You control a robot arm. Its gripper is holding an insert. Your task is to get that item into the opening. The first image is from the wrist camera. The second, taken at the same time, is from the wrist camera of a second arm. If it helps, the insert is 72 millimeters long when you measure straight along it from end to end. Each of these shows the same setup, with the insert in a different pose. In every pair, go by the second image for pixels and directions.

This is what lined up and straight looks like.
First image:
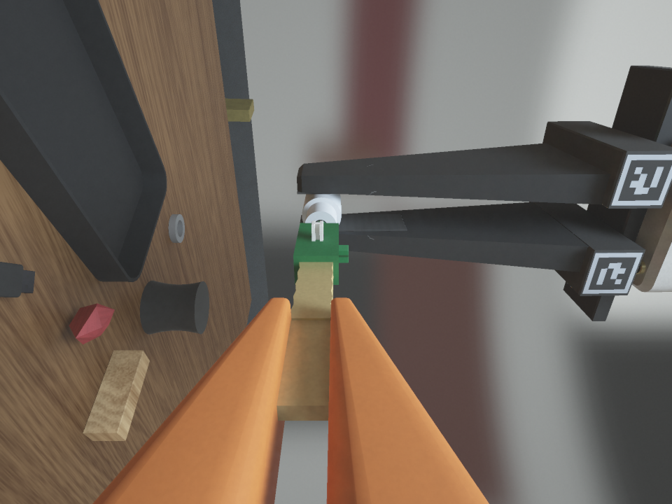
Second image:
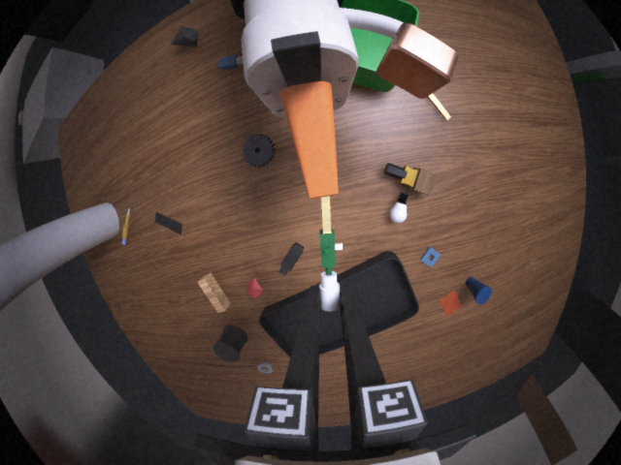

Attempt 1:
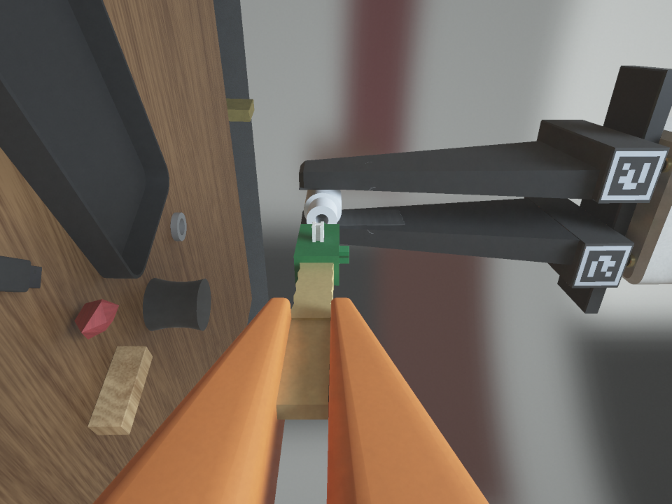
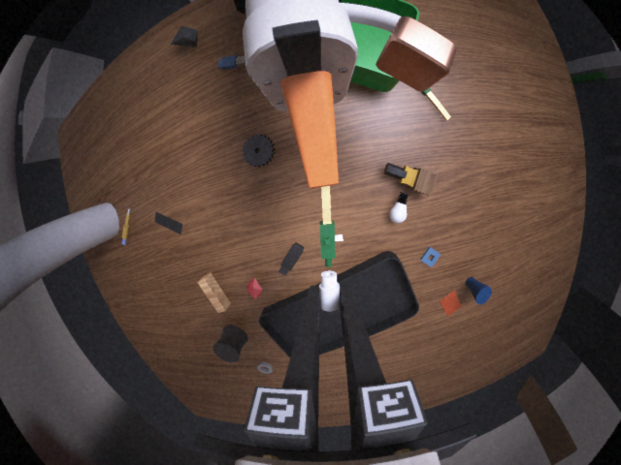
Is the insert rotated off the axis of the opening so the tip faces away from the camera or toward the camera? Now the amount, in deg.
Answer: 0°

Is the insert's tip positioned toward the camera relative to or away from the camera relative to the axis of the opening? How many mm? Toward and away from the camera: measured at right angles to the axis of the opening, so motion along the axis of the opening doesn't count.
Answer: 0 mm
